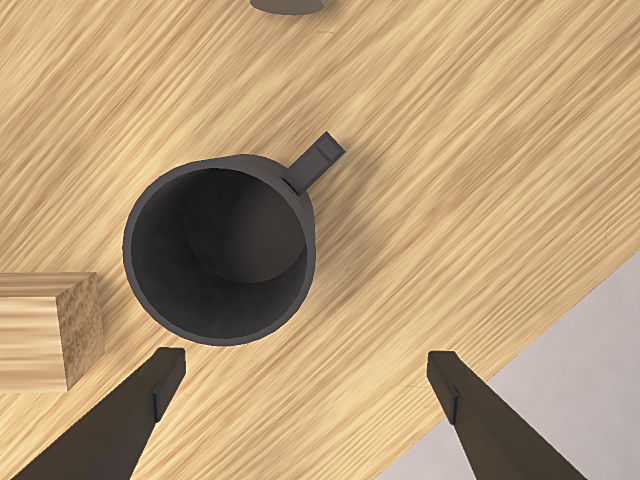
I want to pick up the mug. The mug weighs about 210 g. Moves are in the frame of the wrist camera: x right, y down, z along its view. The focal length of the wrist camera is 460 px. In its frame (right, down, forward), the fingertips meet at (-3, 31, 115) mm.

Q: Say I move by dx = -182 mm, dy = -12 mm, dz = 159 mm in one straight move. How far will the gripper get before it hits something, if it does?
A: About 128 mm

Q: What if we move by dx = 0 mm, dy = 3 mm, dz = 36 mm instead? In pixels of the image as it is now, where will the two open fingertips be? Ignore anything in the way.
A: (218, 339) and (401, 342)

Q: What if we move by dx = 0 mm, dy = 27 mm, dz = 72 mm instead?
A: (237, 381) and (385, 383)

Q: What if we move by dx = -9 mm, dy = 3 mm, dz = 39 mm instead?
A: (192, 338) and (372, 340)

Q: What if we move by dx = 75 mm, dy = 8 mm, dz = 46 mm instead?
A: (438, 348) and (608, 350)

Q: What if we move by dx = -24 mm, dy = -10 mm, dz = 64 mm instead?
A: (172, 291) and (326, 293)
